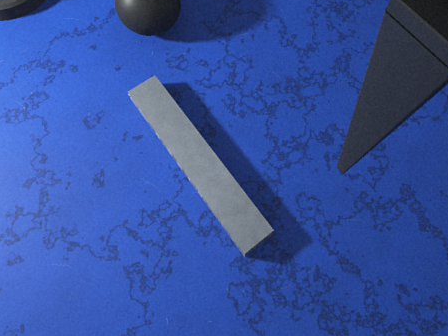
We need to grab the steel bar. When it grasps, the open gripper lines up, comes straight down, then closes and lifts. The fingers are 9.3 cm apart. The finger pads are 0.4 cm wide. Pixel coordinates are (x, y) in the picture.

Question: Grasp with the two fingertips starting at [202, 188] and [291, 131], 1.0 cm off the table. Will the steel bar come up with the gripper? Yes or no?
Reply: No
